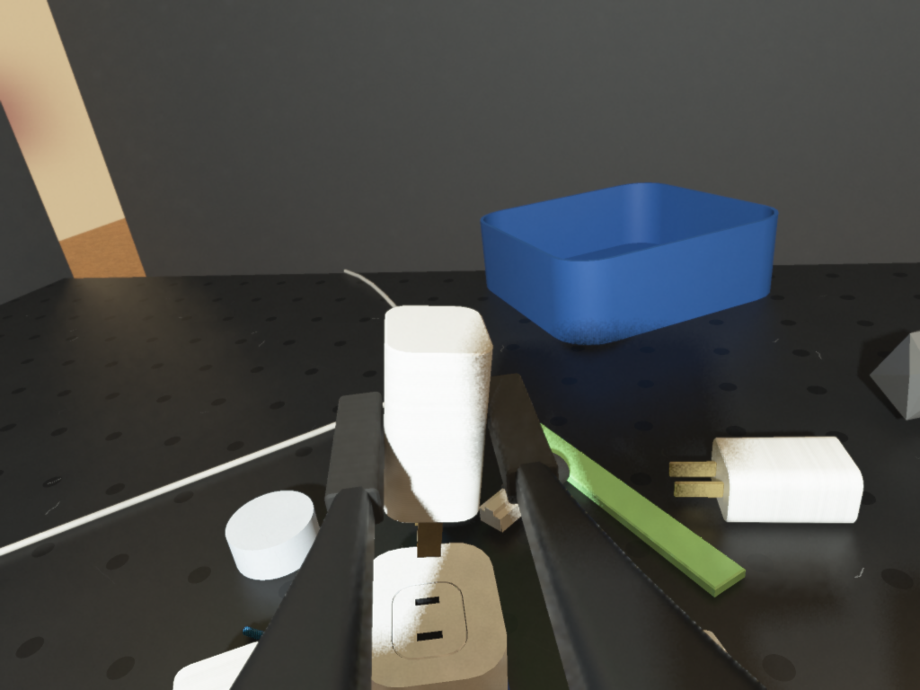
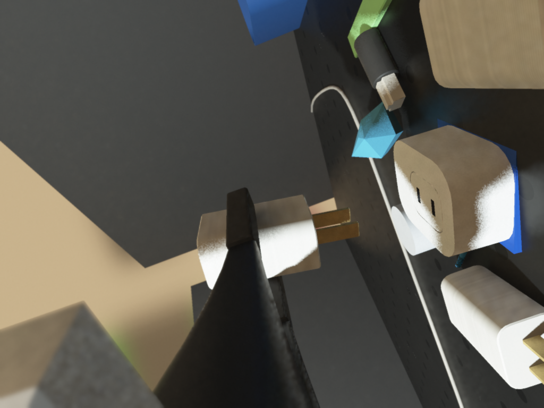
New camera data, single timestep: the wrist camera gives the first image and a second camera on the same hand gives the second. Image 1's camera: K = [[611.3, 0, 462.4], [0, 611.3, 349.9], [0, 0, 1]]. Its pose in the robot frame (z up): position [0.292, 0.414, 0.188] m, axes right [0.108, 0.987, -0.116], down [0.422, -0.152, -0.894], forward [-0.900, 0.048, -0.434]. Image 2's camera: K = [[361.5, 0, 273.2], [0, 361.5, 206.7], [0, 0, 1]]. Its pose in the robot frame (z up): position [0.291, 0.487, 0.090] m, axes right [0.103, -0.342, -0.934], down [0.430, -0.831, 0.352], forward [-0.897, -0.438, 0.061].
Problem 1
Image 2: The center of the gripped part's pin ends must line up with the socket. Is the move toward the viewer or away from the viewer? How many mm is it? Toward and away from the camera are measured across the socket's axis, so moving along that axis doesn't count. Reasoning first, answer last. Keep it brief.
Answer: Image 2: tip at (354, 221), socket at (425, 201)
Image 1: tip at (427, 540), socket at (428, 617)
Let g be the gap along the axis, d the offset away from image 2's camera, and s the offset downward in image 2
s ≈ -0.7 mm
In image 2 it looks 28.6 mm out along the axis: 0.94 g + 0.35 d = 28.6
In image 1 it looks 1.8 mm across the axis (right is positive): -0.51 d - 0.86 s = 1.8
Solving: g = 31.3 mm, d = -2.3 mm
Final answer: 2.3 mm away
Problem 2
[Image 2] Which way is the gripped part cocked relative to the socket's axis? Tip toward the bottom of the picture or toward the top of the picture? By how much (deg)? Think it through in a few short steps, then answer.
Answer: Tip at (354, 221)
50 mm back along its center line: (236, 244)
If it were straight, that would be at (240, 255)
The difference has a component of 11.6 px toward the top of the picture
At about 2.39 px/mm, that's 11.6 / 2.39 = 4.9 mm
Its tail end leans asin(4.9 / 50) = 6° that way, so its tip points toward the bottom of the picture
Final answer: 6 deg down
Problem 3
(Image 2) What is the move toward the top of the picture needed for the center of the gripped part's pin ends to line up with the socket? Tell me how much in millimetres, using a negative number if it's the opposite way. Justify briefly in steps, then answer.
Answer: Tip at (354, 221), socket at (425, 201)
Gap along the axis ≈ 31.4 mm
Pushed straight in, it lands at (427, 199)
Its miss has a component of 1.7 px toward the top of the picture
Scale that way ≈ 2.41 px/mm
Offset = 1.7 / 2.41 = 0.7 mm
Final answer: -0.7
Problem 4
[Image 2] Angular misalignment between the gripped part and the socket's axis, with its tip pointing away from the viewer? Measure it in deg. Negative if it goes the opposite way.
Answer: 2
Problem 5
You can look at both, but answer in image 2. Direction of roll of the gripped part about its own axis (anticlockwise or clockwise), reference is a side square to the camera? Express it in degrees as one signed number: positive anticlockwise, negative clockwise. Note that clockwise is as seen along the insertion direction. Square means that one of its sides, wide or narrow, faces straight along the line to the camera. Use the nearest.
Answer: -31
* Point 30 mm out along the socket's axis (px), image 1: (420, 540)
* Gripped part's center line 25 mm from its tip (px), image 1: (430, 463)
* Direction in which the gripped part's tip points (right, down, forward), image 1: [-0.06, 0.91, 0.40]
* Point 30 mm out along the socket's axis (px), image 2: (356, 222)
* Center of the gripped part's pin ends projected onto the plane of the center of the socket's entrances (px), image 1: (434, 621)
